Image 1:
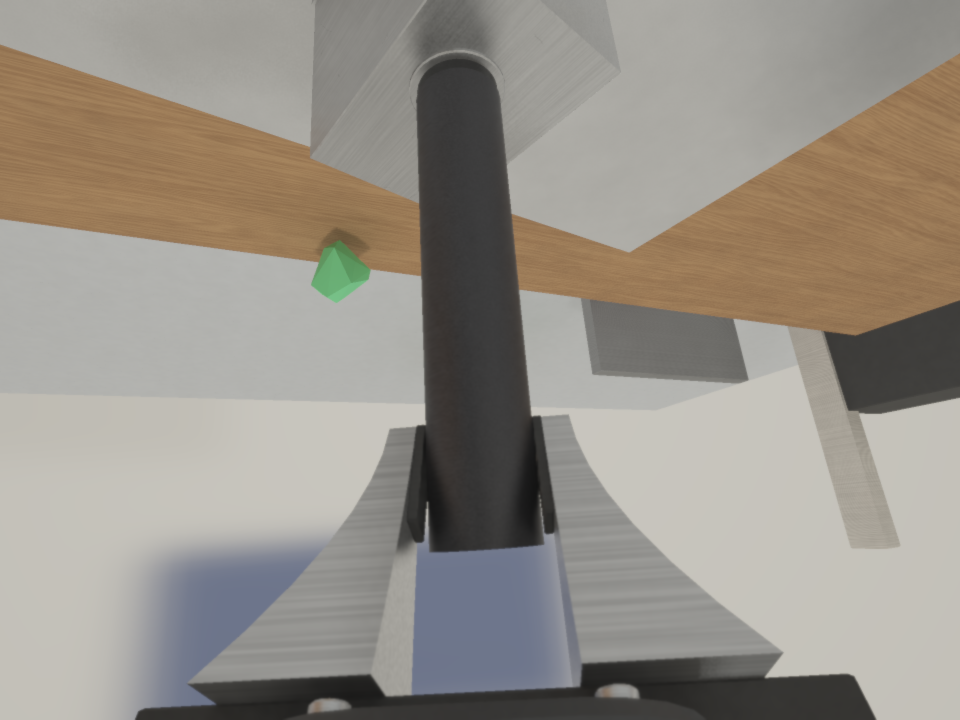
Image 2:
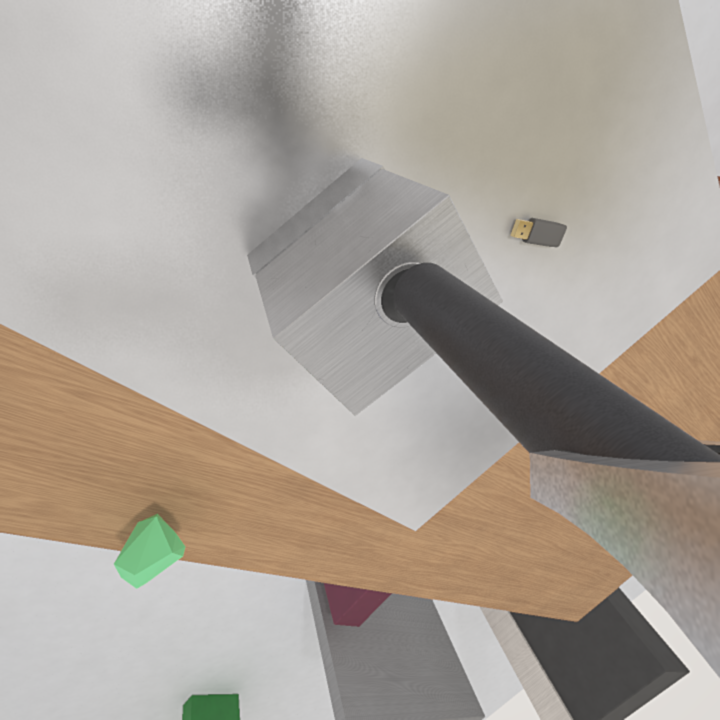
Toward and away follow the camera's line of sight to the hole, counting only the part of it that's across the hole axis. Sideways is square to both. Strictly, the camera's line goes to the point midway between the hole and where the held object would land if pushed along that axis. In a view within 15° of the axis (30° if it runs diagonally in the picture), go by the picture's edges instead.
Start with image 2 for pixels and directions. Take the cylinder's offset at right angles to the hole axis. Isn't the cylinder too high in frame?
Yes

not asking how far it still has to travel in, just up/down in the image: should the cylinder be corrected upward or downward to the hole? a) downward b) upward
a

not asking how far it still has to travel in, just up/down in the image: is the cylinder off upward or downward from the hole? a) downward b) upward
b
